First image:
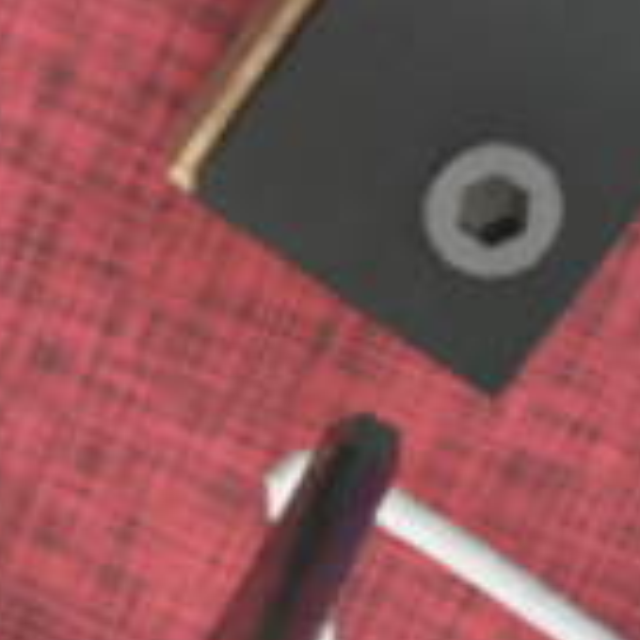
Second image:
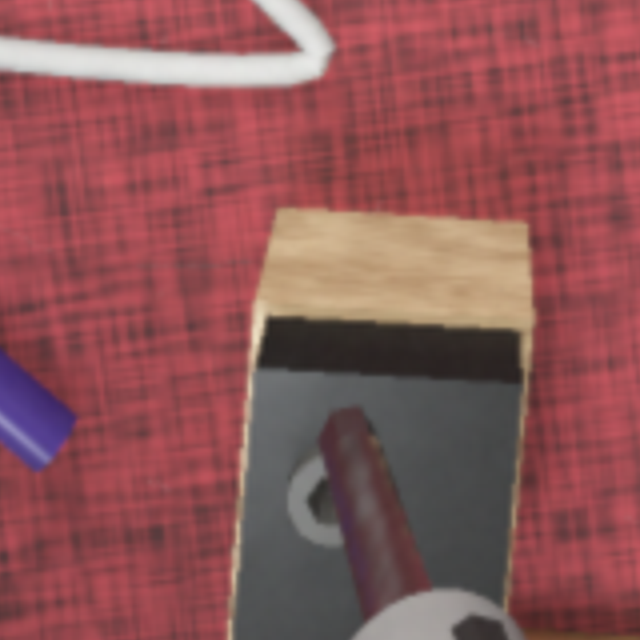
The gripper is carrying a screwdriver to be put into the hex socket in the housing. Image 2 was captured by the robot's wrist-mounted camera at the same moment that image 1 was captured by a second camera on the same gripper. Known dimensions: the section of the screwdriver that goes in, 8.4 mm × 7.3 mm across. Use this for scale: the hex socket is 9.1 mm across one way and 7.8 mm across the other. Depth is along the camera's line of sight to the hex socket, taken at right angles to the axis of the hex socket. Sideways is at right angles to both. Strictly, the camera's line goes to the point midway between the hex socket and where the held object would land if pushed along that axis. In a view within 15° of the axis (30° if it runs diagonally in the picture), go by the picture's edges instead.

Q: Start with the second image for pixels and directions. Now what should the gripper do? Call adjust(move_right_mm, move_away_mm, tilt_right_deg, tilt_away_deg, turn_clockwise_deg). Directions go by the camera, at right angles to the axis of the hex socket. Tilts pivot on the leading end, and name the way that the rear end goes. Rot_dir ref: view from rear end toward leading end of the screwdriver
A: adjust(-0.5, 25.6, -11, 13, 7)
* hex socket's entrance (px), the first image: (493, 210)
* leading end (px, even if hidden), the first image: (365, 444)
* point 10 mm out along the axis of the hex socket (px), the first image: (508, 231)
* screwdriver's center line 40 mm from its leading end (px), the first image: (271, 626)
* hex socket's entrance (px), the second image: (333, 501)
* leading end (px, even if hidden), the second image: (346, 433)
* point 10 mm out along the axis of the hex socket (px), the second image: (327, 547)
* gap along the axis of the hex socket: 20.8 mm
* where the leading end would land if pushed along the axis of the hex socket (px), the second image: (356, 345)
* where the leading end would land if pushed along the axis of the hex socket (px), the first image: (350, 381)
